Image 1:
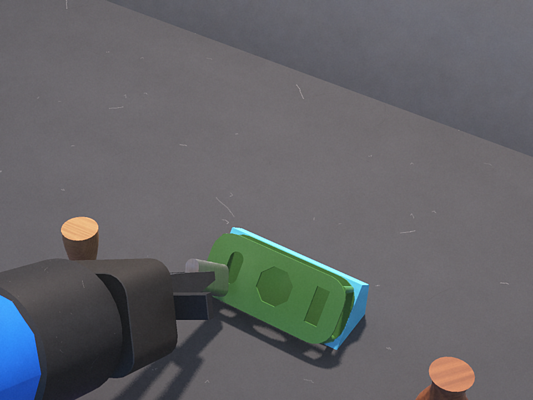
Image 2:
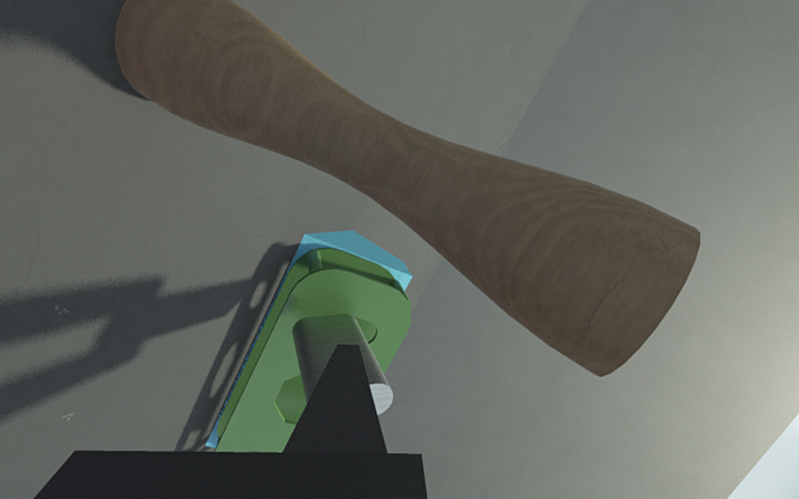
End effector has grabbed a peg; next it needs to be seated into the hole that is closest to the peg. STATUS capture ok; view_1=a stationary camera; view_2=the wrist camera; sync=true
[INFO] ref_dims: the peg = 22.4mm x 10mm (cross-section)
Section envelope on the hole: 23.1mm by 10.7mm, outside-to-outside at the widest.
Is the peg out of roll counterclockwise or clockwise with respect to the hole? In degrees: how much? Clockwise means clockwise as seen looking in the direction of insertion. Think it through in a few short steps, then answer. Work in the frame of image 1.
Across its tip, its midline runs from (221,296) to (222,264)
Matched to the hole, that would run from (216,295) to (228,265)
So it's rolled about 24° counterclockwise
Final answer: 24° counterclockwise

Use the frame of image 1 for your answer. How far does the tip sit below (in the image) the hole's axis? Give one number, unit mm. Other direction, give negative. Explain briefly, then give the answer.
Tip at (222,280), hole at (233,267)
Gap along the axis ≈ 7.3 mm
Pushed straight in, it lands at (226,280)
Its miss has a component of 12.9 px down in the image
Scale that way ≈ 1.45 px/mm
Offset = 12.9 / 1.45 = 8.9 mm
Final answer: 8.9

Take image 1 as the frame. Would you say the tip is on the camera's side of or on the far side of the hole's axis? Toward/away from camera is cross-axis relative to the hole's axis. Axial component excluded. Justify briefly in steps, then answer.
Image 1: tip at (222,280), hole at (233,267)
Image 2: tip at (325,328), hole at (348,328)
Let g be the gap along the axis, d the offset away from image 1's camera, and s the offset downward in image 1
s ≈ 8.9 mm
In image 1 it looks 7.5 mm out along the axis: 0.43 g + 0.9 d - 0.01 s = 7.5
In image 2 it looks -2.0 mm out along the axis: 0.54 g - 0.81 d - 0.21 s = -2.0
Solving: g = 7.2 mm, d = 5.0 mm
Final answer: Far side

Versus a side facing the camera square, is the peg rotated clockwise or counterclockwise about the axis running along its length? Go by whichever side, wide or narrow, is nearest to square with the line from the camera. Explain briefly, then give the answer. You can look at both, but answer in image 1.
Across its tip, its midline runs from (221,296) to (222,264)
Square to the camera, that would run from (219,296) to (224,264)
So it's rolled about 9° counterclockwise
Final answer: Counterclockwise

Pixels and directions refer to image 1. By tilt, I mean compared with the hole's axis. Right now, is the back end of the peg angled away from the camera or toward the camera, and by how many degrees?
Away from the camera, 3 degrees

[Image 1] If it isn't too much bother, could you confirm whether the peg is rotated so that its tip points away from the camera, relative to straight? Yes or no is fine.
No

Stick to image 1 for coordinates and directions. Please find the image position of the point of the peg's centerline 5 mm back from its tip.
(218,280)

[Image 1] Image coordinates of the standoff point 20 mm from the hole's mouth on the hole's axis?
(220,267)

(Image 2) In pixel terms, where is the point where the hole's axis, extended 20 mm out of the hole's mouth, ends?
(356,361)

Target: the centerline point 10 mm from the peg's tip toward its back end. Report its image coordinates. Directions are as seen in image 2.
(330,343)

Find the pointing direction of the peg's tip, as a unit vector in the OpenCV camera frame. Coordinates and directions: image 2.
[-0.32, -0.32, 0.89]

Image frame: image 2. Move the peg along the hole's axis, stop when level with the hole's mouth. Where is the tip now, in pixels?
(323,318)
